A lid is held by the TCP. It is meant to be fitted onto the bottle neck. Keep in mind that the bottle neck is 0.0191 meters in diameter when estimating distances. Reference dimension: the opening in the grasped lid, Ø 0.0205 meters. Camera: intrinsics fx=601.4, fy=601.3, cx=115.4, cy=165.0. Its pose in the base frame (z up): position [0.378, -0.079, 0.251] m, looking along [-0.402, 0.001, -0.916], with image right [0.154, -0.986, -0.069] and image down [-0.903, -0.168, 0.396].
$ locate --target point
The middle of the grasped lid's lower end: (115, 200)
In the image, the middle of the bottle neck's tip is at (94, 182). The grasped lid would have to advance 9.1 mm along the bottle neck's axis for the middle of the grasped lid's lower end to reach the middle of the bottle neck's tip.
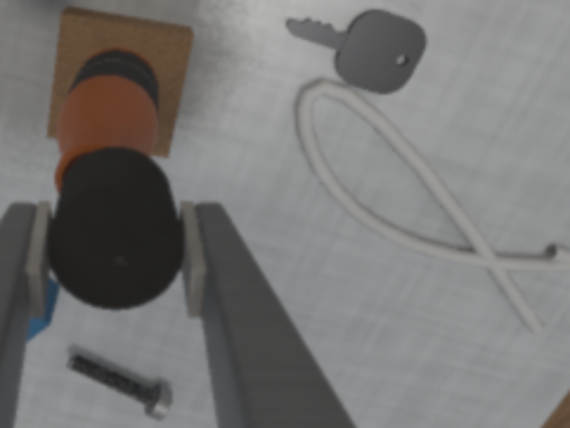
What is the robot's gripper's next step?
Swing the lid's back end 3° left and 7° away from the camera, pivoting on its leading end. Shift the lid 5.5 mm left and 1.1 mm away from the camera. Then slide it straight on.

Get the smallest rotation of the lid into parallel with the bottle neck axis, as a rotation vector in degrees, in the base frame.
[-3, -7, 0]

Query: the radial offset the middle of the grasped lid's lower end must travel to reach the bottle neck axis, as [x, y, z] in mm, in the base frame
[-0.9, 5.5, 0.0]

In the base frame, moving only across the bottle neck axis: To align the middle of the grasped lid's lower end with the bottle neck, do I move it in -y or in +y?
+y

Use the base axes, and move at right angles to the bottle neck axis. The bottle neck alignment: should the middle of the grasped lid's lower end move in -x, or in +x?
-x
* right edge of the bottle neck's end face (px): (134, 190)
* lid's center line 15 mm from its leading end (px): (115, 226)
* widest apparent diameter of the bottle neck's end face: 81 px
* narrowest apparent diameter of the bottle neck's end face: 73 px
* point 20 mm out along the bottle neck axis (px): (84, 223)
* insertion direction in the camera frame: [0.07, -0.40, 0.92]
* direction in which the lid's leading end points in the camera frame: [0.00, -0.29, 0.96]
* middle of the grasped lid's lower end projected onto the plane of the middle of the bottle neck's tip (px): (118, 182)
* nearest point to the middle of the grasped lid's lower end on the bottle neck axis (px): (90, 199)
